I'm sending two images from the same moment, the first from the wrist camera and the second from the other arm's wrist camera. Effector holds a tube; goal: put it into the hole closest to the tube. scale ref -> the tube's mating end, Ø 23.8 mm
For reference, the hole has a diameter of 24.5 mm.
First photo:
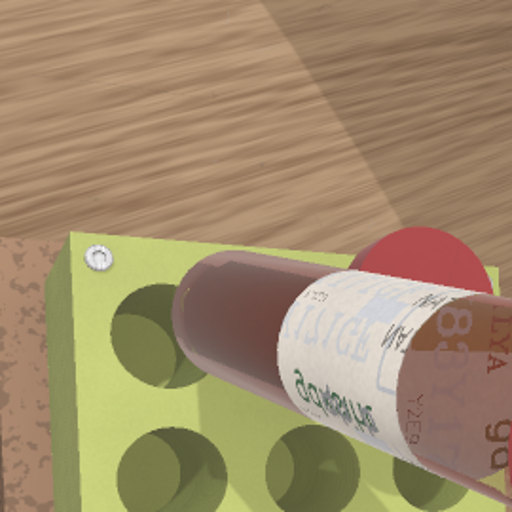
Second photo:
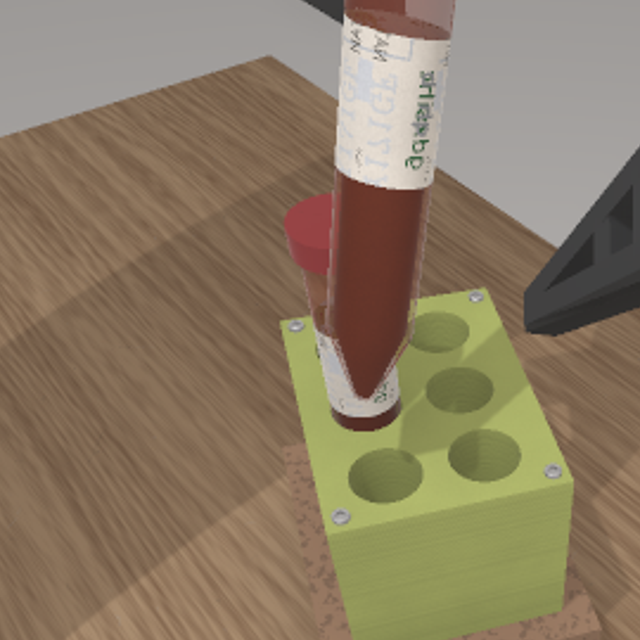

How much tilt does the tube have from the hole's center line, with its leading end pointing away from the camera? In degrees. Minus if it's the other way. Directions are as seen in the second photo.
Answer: -10
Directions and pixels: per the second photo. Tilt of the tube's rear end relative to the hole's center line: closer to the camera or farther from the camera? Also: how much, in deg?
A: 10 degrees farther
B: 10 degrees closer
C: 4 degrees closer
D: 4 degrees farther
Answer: A
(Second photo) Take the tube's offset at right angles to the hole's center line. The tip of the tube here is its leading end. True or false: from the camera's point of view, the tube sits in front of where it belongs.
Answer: True
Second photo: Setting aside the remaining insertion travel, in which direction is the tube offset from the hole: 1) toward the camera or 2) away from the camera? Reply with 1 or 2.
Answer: 1
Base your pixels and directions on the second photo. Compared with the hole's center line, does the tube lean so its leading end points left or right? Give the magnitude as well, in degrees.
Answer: 13 degrees left
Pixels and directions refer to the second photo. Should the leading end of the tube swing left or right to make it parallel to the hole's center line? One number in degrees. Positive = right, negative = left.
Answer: +13
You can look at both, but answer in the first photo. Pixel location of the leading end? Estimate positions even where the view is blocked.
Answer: [194, 302]
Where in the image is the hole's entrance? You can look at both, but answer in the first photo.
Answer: [168, 336]
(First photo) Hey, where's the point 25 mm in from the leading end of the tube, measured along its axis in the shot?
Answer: [245, 318]
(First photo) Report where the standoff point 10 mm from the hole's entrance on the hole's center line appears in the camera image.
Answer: [176, 331]
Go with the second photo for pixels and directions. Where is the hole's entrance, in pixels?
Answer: [385, 475]
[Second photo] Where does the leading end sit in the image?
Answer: [363, 395]
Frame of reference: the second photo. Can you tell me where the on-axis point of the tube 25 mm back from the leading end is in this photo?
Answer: [370, 317]
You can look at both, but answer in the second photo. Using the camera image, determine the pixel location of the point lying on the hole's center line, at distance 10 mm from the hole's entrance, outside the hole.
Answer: [382, 453]
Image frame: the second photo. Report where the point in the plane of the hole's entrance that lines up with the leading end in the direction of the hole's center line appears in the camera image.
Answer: [377, 479]
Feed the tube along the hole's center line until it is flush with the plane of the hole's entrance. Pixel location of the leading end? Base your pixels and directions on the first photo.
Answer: [162, 323]
